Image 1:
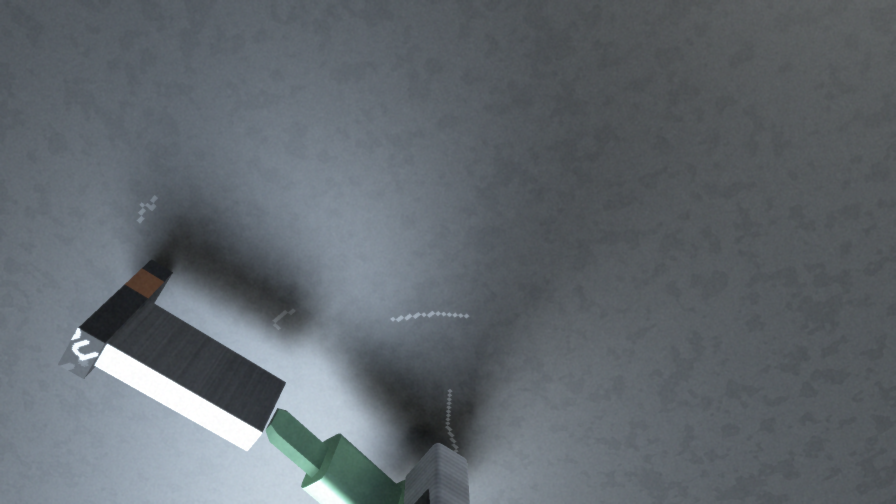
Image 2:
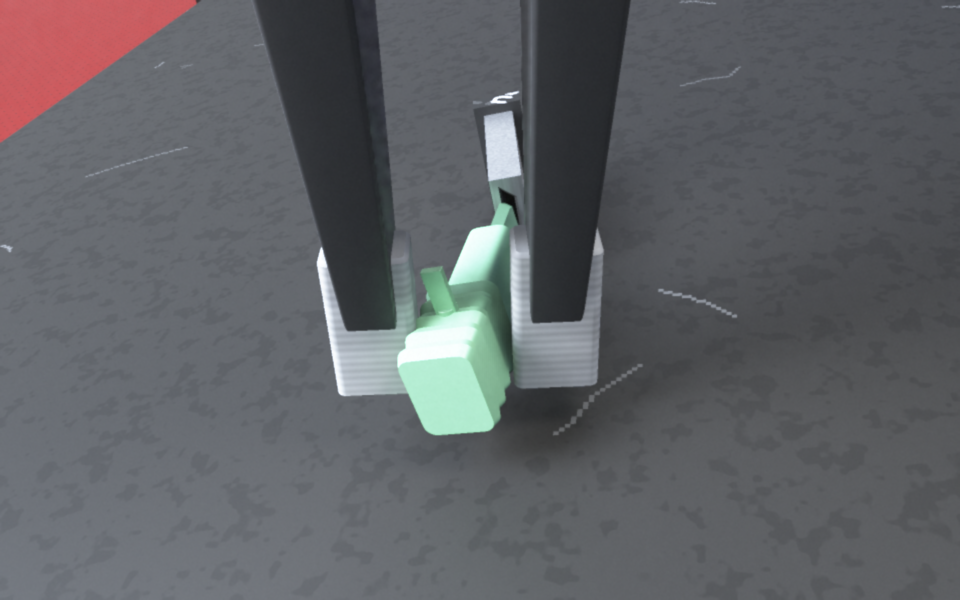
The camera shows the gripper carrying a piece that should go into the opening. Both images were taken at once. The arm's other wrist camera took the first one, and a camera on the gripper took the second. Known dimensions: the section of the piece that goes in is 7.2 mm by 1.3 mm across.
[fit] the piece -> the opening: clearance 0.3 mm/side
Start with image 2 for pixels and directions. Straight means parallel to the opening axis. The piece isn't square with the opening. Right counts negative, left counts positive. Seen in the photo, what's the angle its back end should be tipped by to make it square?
-14°
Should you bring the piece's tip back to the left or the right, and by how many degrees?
The left, 14°
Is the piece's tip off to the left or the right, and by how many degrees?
The right, 14°
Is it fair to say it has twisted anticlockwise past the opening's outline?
Yes
